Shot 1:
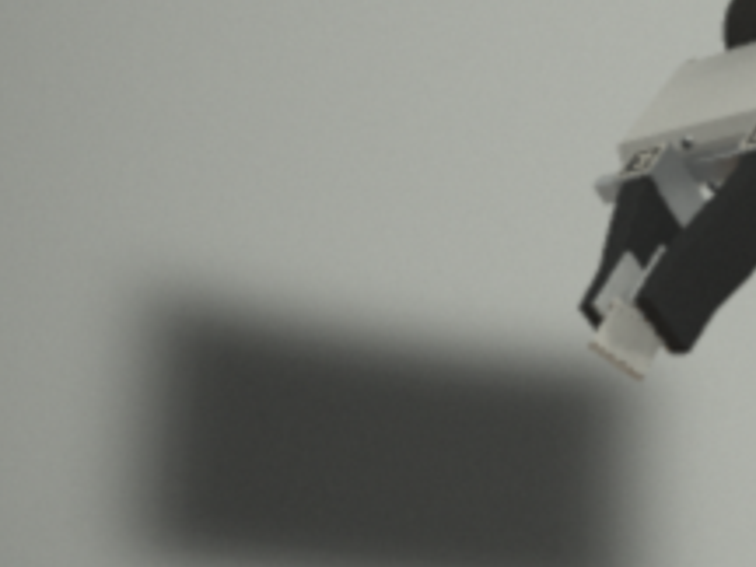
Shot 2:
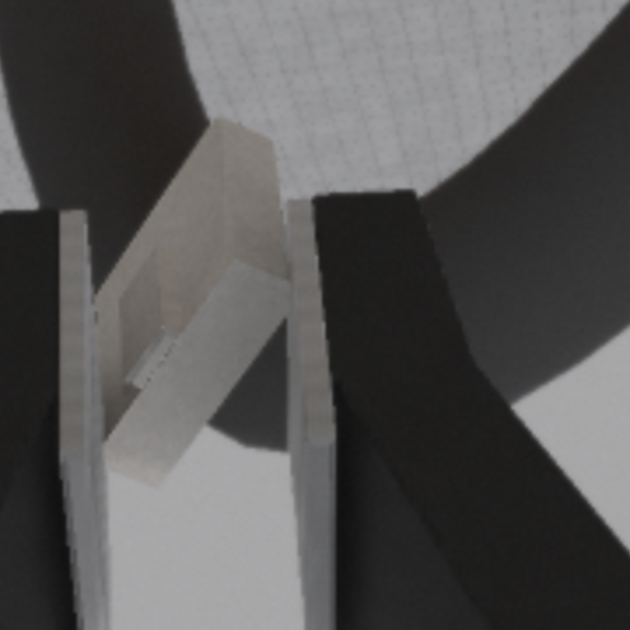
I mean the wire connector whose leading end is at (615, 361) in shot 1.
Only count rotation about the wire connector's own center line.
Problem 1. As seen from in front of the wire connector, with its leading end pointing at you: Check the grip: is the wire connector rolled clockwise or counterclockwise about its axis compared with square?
counterclockwise

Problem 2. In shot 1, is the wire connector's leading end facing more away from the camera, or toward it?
toward
